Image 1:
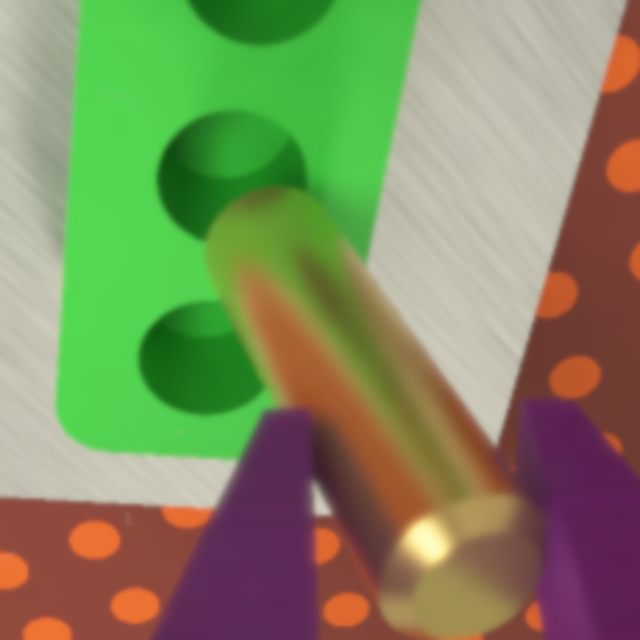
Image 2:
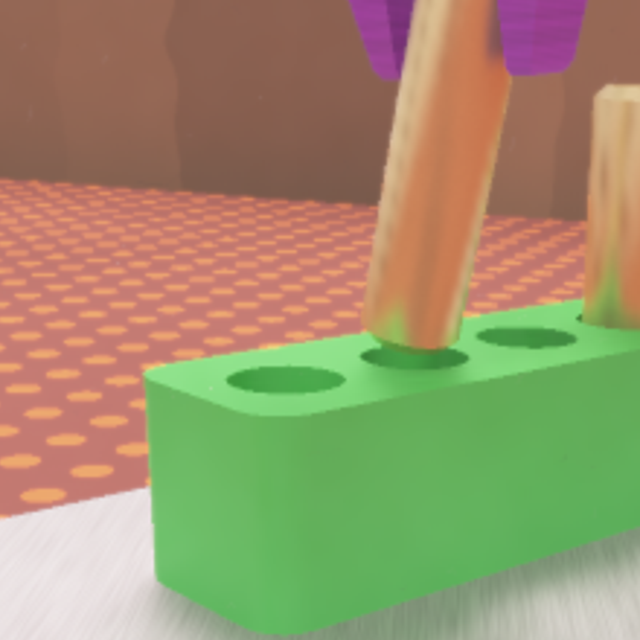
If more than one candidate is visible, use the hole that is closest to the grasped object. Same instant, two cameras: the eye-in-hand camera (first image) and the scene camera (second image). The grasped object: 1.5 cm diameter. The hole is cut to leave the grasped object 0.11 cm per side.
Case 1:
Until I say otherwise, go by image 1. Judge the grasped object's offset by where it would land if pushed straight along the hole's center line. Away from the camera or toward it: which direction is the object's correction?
Toward the camera.
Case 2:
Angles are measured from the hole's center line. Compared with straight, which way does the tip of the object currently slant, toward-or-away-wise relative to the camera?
Toward the camera
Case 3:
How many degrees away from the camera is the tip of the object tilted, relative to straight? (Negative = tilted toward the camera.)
-2°
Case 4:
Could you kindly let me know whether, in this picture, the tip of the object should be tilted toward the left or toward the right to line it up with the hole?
The tip should be tilted toward the right.
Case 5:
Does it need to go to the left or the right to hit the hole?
left
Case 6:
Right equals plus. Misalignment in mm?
3 mm
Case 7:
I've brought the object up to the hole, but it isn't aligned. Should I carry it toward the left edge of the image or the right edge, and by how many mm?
The left edge, 3 mm
